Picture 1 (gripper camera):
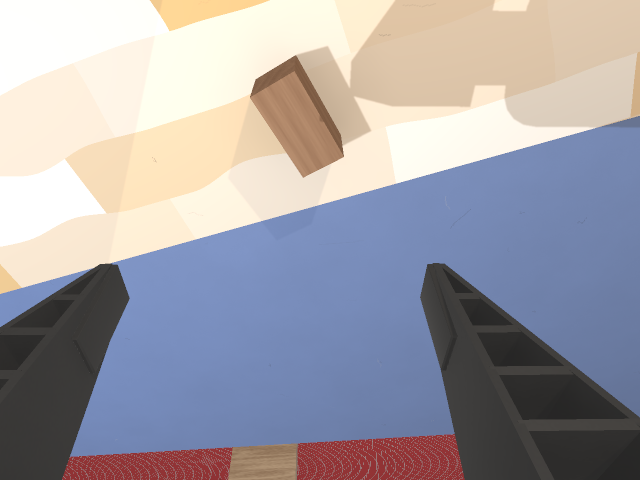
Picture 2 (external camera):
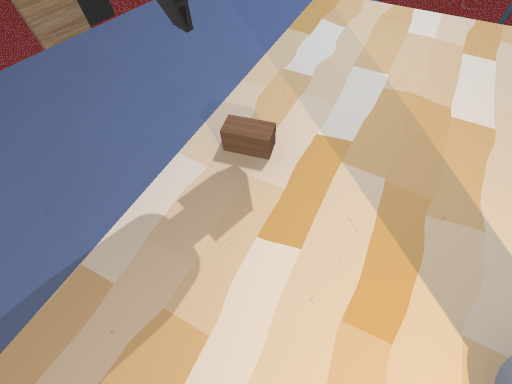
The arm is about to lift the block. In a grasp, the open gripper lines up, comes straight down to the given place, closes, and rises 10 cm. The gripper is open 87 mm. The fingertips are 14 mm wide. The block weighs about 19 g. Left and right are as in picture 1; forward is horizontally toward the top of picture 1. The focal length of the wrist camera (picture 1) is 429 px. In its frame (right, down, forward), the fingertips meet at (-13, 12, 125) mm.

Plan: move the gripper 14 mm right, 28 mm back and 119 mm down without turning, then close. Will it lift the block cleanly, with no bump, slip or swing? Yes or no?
No

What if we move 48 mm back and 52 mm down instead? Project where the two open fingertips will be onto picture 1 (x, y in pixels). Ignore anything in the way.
(192, 279) and (384, 279)

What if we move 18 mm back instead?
(139, 322) and (415, 320)

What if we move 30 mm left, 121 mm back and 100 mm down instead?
(182, 313) and (317, 312)

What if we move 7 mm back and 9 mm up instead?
(120, 320) and (426, 318)

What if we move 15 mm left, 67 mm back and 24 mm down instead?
(151, 358) and (353, 357)

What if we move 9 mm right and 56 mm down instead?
(195, 183) and (415, 184)

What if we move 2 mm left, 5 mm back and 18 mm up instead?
(96, 340) and (425, 338)
